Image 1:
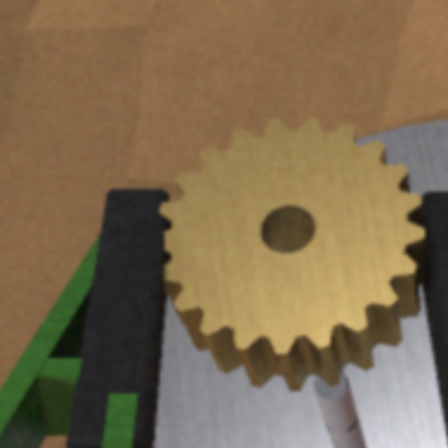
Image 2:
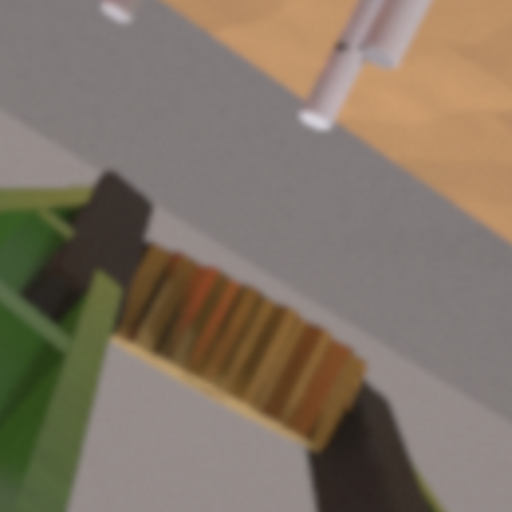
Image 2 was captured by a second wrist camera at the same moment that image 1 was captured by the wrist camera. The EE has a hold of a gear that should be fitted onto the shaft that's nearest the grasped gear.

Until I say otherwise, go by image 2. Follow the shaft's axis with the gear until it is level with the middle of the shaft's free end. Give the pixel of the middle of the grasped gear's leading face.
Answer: x=374, y=56
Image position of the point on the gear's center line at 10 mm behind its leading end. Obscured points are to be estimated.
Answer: x=202, y=386
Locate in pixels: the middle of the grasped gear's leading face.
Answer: x=245, y=304
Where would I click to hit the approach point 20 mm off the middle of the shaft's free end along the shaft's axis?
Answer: x=299, y=207
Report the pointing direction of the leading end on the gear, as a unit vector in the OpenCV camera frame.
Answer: [0.47, -0.85, 0.21]
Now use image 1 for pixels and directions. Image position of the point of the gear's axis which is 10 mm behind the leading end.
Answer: x=288, y=229
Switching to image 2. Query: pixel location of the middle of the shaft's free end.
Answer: x=377, y=58
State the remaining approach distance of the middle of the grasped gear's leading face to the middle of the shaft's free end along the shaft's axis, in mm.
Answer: 32 mm
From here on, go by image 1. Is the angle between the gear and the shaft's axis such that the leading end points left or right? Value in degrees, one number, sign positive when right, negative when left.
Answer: -1
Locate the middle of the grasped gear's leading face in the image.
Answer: x=300, y=273
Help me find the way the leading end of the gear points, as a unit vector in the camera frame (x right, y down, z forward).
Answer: [0.11, 0.47, 0.88]
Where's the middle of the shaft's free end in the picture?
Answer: x=331, y=385
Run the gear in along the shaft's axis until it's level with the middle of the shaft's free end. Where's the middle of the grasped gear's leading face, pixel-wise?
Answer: x=334, y=385
